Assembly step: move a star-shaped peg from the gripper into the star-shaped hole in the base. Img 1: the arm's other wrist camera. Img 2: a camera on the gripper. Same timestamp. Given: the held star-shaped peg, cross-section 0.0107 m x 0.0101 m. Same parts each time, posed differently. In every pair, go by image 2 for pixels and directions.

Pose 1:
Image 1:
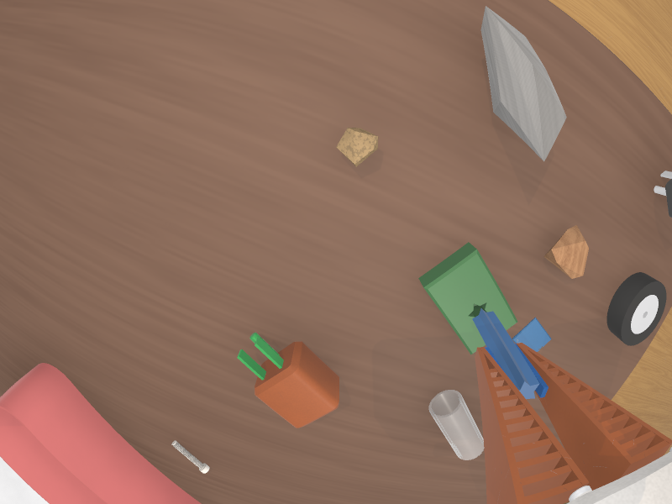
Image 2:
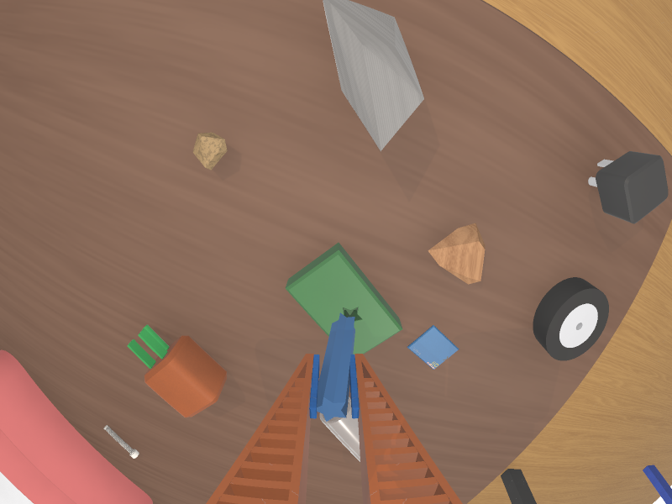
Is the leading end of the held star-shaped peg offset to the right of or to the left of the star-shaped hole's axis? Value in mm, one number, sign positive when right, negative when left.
-2.8
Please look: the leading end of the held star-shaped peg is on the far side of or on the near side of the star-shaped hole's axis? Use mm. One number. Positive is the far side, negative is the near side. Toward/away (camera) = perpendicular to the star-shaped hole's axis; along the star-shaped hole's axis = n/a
-3.6
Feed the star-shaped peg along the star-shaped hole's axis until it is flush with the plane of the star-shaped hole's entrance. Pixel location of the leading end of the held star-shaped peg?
(344, 310)

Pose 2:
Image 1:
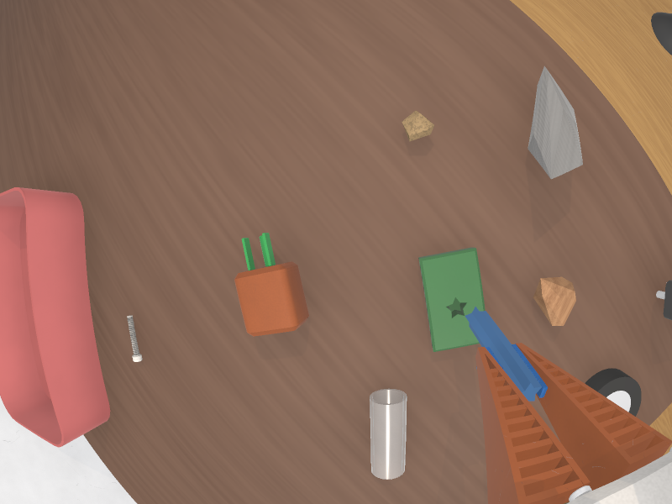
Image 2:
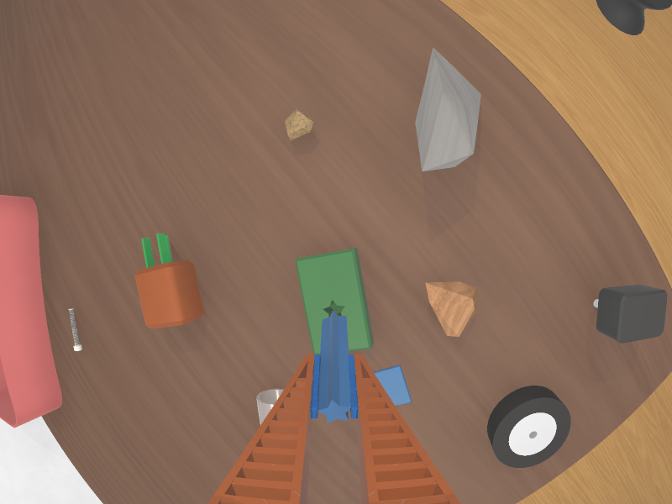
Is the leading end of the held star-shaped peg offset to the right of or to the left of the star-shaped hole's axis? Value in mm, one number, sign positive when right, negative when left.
5.2
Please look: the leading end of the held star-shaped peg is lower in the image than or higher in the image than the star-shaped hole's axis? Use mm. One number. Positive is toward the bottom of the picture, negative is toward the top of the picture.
-1.1
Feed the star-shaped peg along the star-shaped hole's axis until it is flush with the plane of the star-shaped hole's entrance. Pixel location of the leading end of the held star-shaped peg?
(344, 309)

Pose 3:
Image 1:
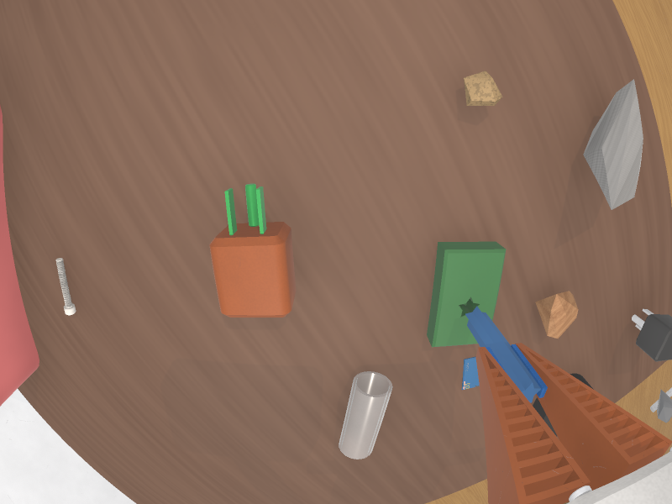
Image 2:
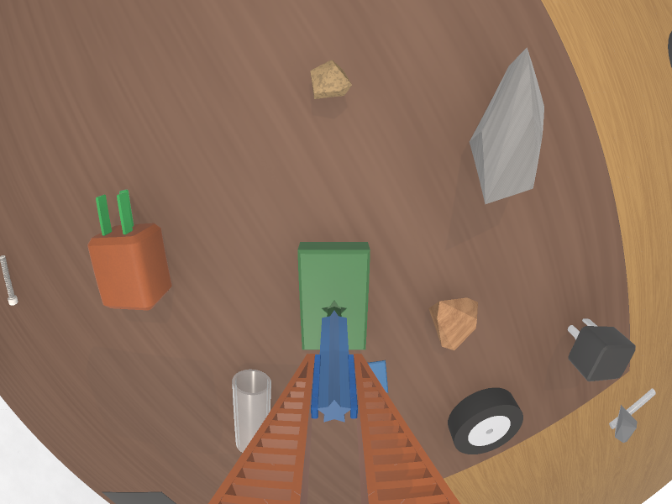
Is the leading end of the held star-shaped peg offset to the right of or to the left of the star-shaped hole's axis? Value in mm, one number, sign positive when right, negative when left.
0.0
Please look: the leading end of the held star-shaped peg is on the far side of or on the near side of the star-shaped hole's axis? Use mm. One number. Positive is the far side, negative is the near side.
0.0
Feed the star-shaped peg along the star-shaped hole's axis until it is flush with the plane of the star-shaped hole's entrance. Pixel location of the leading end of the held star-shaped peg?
(334, 311)

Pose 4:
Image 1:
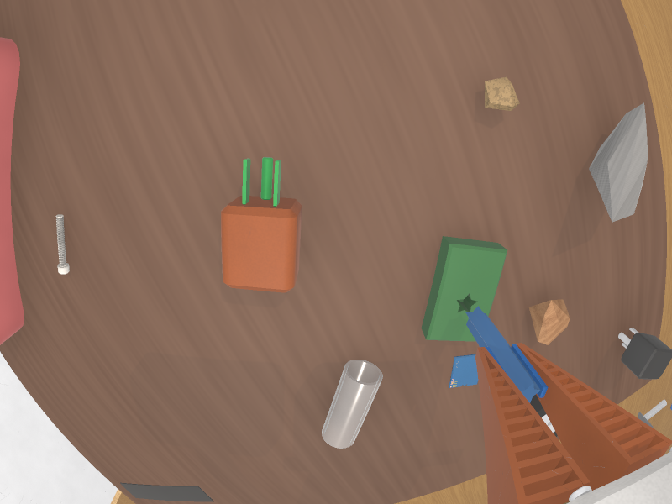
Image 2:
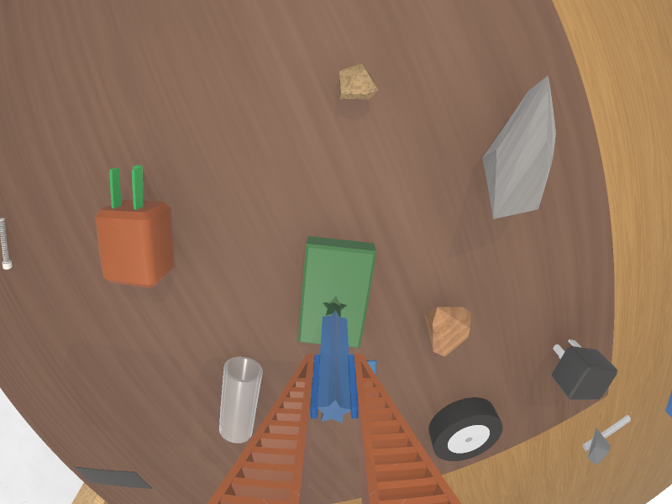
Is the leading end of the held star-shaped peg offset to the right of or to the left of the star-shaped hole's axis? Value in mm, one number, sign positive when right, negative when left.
0.0
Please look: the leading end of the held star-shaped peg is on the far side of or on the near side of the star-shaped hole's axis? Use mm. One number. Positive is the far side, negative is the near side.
0.0
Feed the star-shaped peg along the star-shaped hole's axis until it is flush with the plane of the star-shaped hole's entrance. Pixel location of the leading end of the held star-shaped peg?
(334, 307)

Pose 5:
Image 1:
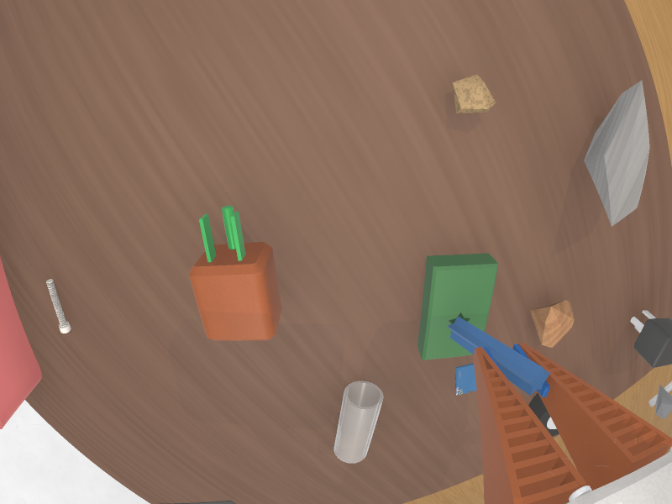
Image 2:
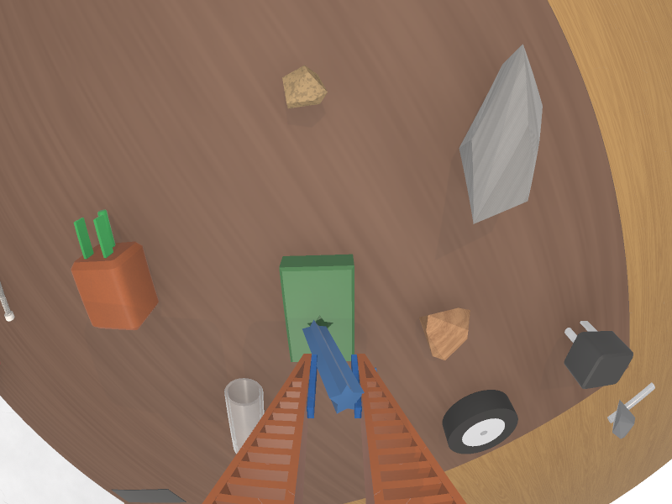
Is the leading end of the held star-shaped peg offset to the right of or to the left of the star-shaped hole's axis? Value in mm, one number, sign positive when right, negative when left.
-2.5
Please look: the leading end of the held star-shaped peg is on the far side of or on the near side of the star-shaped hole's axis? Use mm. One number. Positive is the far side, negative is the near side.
0.0
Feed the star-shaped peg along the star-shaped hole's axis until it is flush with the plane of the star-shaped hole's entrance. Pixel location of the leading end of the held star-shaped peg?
(314, 326)
